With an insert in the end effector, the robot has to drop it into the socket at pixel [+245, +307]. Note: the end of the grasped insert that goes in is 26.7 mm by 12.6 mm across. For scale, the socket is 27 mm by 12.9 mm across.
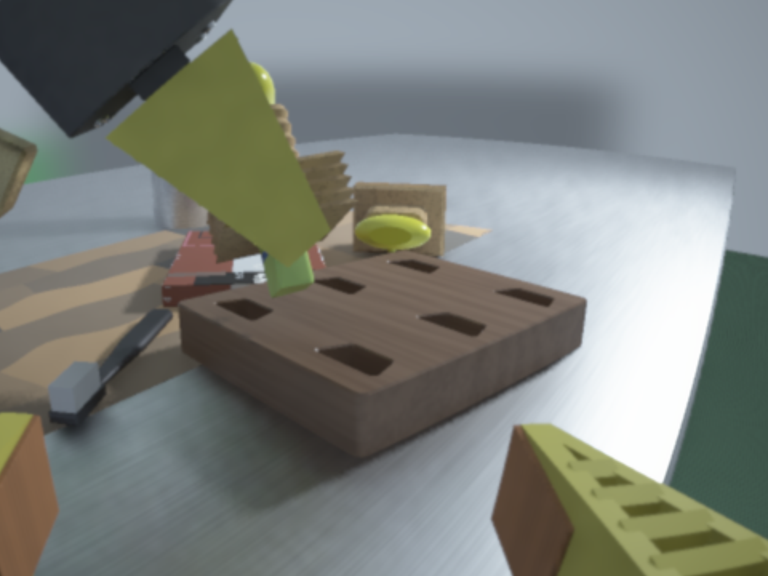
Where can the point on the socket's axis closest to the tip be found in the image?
(244, 270)
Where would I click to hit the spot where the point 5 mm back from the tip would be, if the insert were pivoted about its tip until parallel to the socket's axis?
(292, 275)
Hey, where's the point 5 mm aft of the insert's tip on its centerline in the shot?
(289, 275)
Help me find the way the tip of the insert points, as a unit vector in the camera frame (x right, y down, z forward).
[0.24, 0.97, -0.10]
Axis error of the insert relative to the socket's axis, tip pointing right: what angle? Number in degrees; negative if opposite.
11.8
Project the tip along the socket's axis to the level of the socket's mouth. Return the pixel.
(293, 330)
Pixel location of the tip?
(292, 289)
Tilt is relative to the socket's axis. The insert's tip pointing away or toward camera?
toward
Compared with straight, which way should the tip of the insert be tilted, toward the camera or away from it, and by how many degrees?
Away from the camera, 23.8°
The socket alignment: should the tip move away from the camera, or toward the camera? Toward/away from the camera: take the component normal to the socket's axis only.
Away
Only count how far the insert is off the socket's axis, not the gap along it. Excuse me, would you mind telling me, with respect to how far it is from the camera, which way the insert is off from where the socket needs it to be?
Too near the camera
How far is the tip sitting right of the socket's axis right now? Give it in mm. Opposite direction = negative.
17.1
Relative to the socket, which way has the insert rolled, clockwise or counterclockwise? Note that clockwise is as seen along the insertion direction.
Clockwise
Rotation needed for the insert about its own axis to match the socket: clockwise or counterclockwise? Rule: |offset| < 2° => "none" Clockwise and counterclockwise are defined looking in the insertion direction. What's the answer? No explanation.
Counterclockwise
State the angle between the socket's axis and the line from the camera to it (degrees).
71.3
